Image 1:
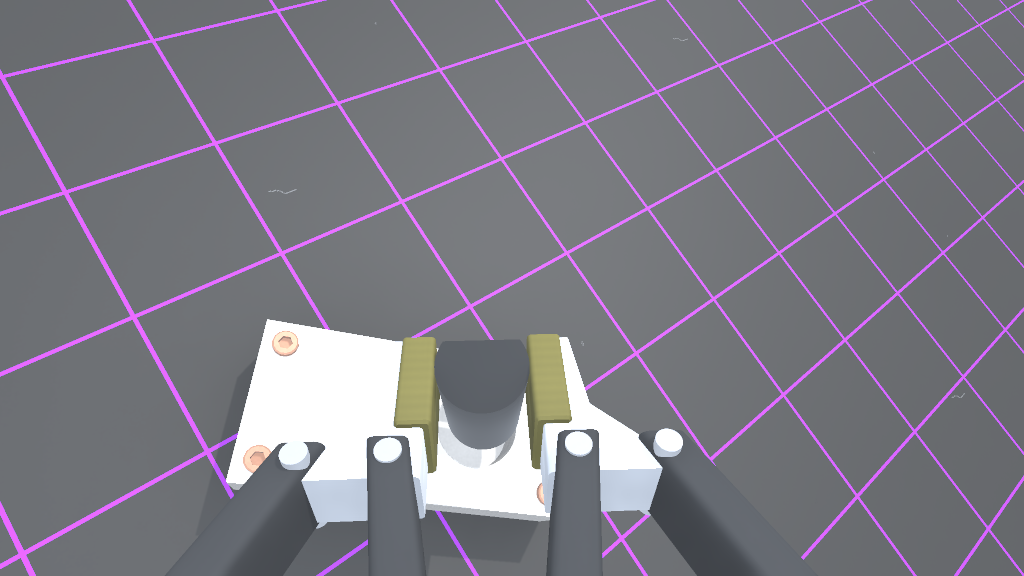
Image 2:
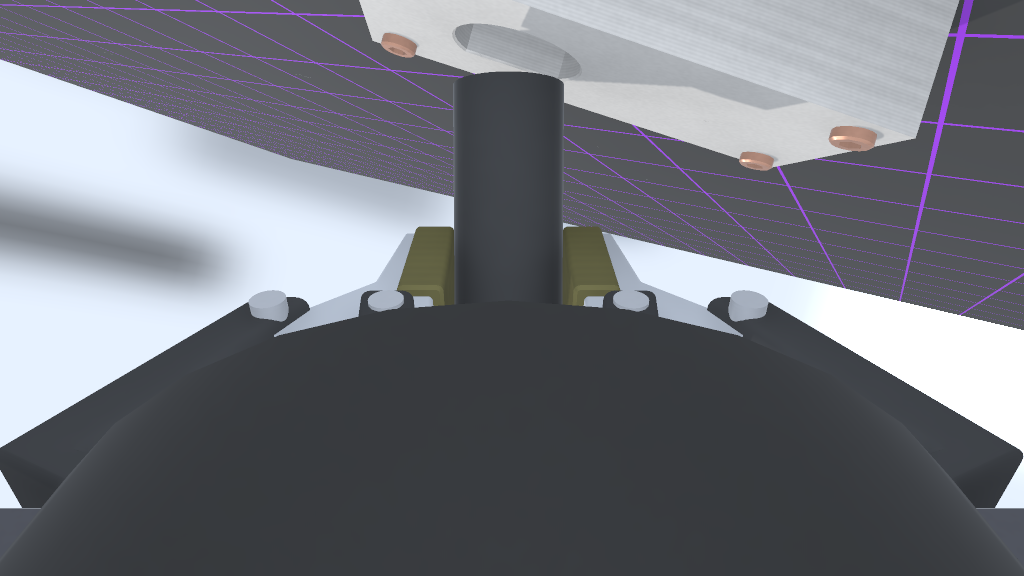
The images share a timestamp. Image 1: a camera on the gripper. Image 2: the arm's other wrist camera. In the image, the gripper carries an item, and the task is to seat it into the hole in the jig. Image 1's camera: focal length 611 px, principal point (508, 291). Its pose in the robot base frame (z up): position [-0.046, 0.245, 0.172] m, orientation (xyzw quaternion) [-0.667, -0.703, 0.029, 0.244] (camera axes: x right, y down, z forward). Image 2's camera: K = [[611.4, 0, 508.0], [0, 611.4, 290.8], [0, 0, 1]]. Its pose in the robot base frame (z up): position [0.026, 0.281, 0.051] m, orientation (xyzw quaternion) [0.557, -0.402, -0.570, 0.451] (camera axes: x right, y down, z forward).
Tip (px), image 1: (483, 412)
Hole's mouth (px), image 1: (478, 425)
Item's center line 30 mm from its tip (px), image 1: (482, 380)
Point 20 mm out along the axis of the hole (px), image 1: (501, 409)
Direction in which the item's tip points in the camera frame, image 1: [-0.03, 0.40, 0.91]
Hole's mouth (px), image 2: (517, 55)
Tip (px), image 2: (508, 86)
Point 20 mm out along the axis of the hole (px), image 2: (483, 177)
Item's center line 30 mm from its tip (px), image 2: (508, 269)
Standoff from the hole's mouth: 4.5 mm
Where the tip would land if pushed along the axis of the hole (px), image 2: (515, 59)
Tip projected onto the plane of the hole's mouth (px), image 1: (478, 415)

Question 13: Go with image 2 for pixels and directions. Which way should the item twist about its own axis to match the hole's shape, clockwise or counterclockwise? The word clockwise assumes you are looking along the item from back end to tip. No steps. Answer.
Clockwise

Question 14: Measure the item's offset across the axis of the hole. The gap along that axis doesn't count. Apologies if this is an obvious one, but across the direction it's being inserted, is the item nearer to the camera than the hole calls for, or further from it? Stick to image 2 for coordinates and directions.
further

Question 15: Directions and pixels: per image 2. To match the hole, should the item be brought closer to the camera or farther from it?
Closer

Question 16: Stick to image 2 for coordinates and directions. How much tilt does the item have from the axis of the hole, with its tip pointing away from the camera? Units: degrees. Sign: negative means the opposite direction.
-1

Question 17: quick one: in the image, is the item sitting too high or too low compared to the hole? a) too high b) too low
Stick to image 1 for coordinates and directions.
a
